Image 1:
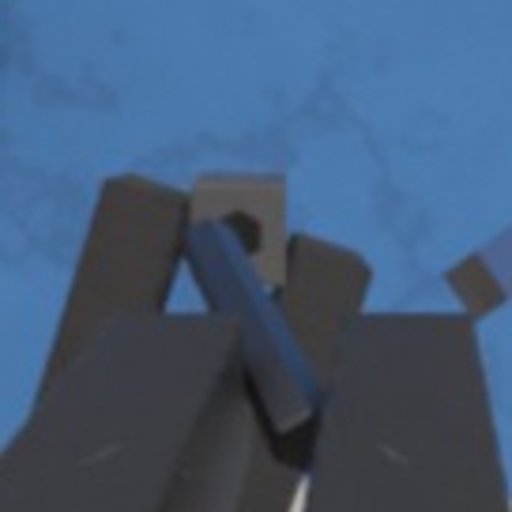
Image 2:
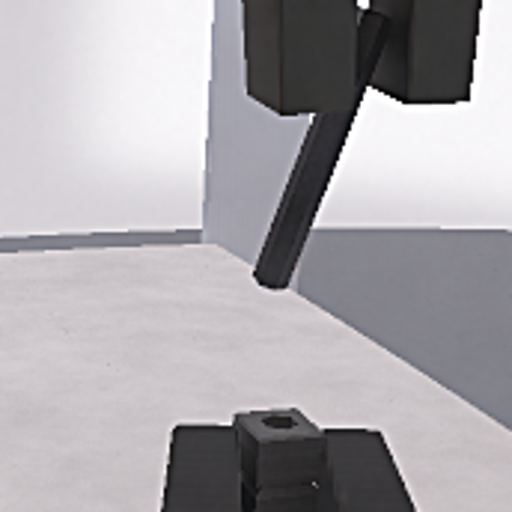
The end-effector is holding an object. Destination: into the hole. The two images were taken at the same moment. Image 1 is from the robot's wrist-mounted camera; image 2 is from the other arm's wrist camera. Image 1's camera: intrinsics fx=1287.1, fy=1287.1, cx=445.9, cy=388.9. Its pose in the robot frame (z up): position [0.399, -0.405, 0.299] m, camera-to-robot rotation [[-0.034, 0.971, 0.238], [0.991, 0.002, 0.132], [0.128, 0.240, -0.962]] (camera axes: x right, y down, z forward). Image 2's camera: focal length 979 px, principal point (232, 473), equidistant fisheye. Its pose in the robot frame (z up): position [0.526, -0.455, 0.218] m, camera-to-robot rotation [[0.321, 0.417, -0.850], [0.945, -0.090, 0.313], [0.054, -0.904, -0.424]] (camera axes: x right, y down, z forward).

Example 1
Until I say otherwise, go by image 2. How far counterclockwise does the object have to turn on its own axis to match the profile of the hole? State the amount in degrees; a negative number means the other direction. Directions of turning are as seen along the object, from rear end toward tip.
0
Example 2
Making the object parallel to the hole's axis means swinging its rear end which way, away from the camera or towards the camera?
Away
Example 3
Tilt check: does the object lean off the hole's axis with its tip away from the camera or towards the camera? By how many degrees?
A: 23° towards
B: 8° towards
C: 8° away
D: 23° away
C
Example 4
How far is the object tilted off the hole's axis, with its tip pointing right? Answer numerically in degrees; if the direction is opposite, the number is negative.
-17
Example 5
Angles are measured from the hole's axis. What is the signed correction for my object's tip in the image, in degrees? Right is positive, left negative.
17°
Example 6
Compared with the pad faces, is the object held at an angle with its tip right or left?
Left
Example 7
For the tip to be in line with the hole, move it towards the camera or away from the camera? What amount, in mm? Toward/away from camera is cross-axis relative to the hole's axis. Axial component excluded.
0 mm
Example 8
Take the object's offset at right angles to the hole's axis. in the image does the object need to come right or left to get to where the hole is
right
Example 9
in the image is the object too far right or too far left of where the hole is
too far left
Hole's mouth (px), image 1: (238, 235)
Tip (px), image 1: (207, 241)
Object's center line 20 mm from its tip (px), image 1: (254, 336)
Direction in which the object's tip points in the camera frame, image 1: [-0.33, -0.44, 0.84]
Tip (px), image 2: (268, 283)
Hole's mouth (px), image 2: (279, 422)
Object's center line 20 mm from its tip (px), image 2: (325, 139)
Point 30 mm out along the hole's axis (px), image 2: (293, 194)
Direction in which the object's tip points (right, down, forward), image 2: [-0.32, 0.79, 0.52]
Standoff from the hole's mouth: 18 mm
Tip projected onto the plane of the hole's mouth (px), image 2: (261, 419)
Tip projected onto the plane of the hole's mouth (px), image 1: (217, 221)
